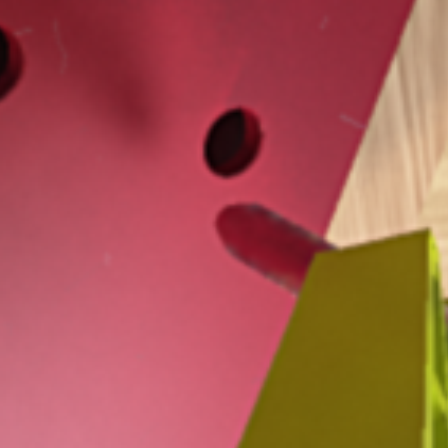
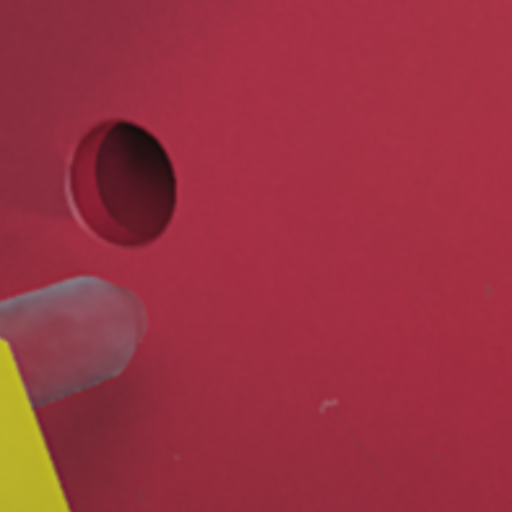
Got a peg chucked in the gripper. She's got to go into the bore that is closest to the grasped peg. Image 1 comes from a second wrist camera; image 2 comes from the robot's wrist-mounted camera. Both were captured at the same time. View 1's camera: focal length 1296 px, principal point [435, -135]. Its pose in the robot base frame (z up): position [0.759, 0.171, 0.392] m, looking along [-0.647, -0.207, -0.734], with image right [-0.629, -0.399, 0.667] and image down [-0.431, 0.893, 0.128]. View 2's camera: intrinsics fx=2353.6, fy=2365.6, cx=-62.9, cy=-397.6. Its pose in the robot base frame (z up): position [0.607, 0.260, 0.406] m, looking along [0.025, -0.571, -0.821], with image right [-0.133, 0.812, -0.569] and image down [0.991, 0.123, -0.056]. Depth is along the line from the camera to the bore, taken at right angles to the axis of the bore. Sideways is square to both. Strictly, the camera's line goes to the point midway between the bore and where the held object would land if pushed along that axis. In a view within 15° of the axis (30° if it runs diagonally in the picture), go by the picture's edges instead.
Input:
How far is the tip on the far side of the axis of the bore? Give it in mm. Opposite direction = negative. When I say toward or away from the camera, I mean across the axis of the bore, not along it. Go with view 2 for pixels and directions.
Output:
-4
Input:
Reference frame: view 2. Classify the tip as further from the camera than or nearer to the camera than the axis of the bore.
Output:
Nearer
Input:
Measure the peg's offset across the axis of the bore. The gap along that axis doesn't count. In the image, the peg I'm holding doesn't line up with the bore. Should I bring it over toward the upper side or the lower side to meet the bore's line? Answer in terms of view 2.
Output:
upper
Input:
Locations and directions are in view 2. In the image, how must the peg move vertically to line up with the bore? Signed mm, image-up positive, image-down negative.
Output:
+8 mm
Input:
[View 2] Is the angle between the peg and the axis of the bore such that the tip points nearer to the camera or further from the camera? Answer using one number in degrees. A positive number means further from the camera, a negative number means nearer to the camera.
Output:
0
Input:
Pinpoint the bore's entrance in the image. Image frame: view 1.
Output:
[234, 142]
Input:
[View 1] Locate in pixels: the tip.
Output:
[228, 220]
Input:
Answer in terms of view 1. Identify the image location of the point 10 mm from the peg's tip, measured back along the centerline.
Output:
[278, 248]
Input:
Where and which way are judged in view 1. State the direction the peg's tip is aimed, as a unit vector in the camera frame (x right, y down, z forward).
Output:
[-0.67, -0.12, 0.73]
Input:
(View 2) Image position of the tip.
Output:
[122, 317]
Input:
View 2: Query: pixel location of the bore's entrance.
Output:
[119, 184]
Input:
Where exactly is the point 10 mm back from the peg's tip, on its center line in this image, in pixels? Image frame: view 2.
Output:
[40, 346]
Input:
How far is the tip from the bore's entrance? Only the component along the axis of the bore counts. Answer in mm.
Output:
12 mm
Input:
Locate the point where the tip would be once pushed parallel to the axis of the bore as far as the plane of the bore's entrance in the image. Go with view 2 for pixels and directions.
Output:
[205, 285]
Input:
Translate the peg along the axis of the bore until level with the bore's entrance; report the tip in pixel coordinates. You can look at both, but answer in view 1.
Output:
[177, 189]
